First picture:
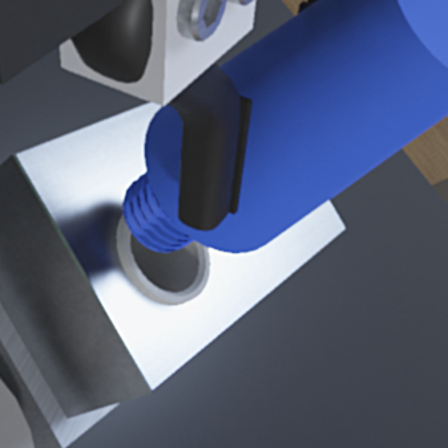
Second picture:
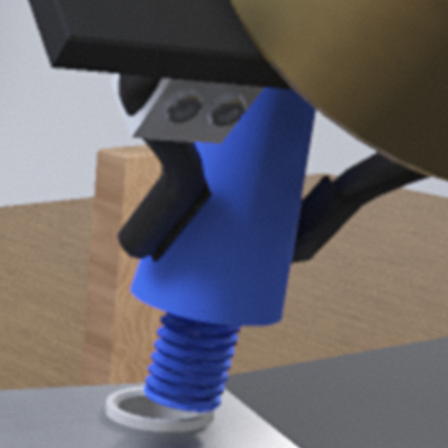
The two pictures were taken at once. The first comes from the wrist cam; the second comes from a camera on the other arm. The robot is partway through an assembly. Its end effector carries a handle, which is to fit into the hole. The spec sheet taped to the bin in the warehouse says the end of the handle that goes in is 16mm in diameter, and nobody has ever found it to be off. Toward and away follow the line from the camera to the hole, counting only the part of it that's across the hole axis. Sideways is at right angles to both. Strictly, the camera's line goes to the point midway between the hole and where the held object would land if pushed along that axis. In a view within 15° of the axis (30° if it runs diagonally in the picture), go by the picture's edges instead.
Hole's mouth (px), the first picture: (169, 248)
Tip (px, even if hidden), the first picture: (157, 214)
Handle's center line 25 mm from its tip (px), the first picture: (236, 159)
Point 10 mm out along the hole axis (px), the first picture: (203, 230)
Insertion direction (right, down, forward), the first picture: [-0.60, 0.36, 0.72]
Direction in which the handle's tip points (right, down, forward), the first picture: [-0.49, 0.35, 0.80]
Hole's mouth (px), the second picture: (160, 403)
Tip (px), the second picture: (181, 398)
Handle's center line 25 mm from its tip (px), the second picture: (211, 278)
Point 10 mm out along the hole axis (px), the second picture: (164, 357)
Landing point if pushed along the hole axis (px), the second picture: (179, 414)
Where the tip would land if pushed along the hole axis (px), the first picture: (146, 221)
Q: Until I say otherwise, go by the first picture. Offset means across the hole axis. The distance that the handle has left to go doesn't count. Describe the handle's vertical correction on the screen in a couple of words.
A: Move it down
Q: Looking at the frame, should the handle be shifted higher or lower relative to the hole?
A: Lower
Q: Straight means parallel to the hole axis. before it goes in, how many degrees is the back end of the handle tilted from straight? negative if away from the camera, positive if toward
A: +7°
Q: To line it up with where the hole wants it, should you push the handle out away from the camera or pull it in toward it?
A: Push out
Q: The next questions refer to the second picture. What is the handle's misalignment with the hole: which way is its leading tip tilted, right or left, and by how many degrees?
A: Left, 8 degrees
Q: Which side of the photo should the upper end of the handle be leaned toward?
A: The left.
